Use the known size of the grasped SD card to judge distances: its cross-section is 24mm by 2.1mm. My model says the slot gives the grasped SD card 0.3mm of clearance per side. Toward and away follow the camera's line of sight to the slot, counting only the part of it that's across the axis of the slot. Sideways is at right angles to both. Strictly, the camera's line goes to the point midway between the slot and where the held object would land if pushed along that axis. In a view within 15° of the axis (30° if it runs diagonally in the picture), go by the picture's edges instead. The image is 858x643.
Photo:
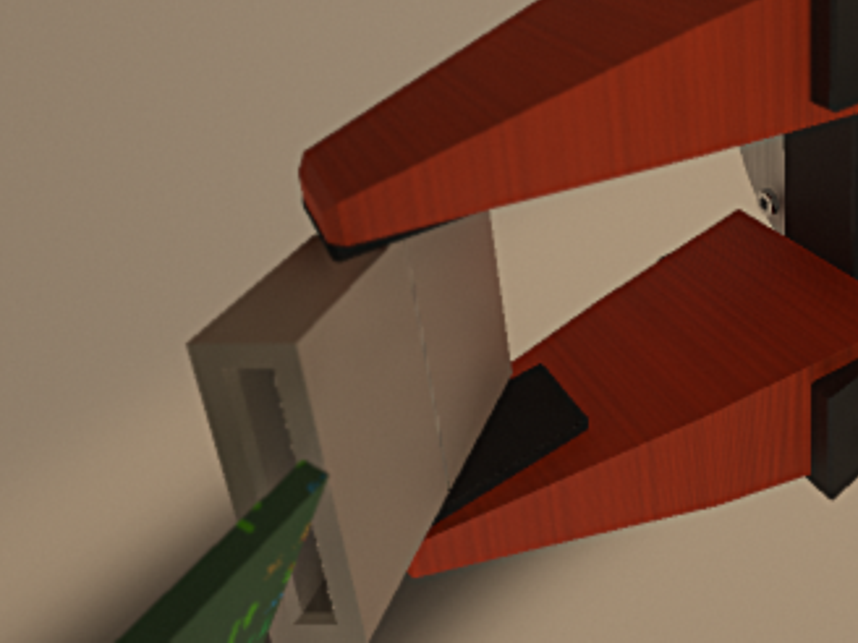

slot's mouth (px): (283, 504)
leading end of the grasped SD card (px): (277, 573)
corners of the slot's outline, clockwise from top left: (230, 374), (267, 374), (329, 620), (297, 620)
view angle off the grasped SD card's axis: 65°
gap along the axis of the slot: 4.7 mm
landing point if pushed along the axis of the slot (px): (320, 512)
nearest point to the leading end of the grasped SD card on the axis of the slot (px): (236, 565)
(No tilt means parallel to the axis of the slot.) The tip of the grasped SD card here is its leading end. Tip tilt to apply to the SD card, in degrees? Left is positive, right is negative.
+9°
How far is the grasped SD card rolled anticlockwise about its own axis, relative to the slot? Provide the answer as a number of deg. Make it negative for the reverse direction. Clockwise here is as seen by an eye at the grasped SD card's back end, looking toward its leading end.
-27
